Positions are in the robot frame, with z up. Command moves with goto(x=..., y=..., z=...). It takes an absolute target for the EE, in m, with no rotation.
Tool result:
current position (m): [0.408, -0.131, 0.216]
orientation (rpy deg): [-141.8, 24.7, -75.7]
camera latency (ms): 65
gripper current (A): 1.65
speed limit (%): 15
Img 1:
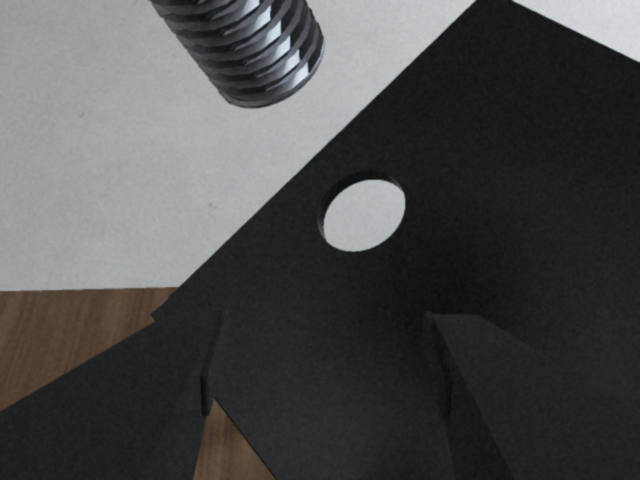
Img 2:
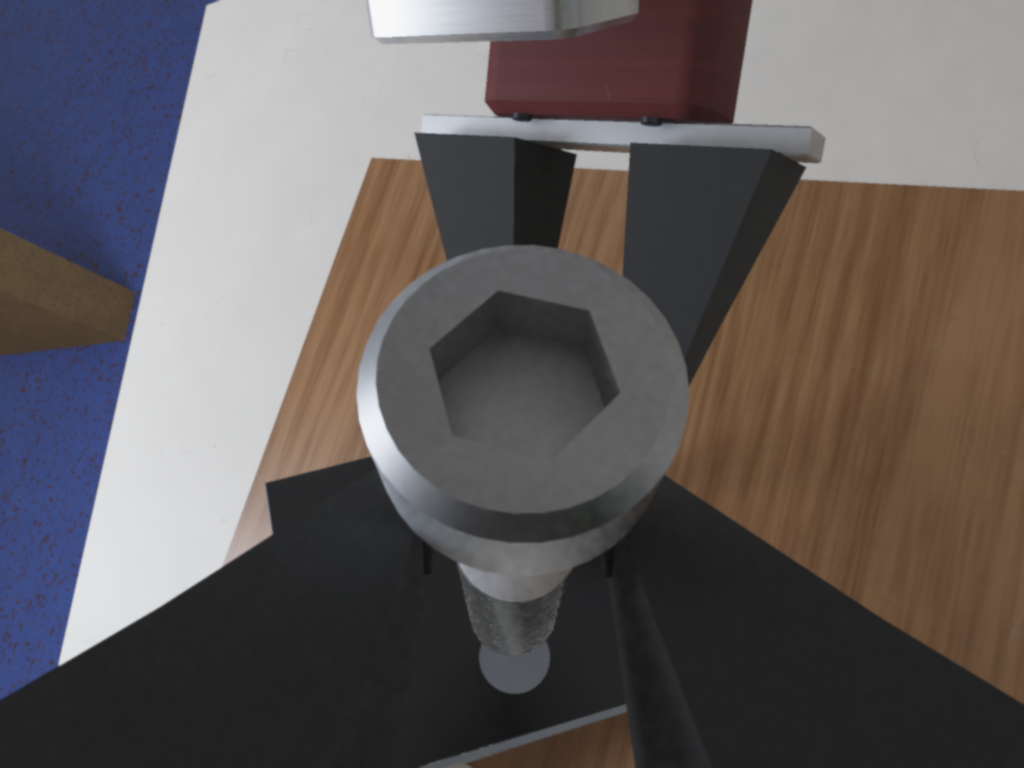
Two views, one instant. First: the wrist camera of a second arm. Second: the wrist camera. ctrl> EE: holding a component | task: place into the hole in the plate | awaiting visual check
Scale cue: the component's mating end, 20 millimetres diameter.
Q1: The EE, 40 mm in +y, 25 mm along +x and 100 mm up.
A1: goto(x=0.433, y=-0.091, z=0.316)
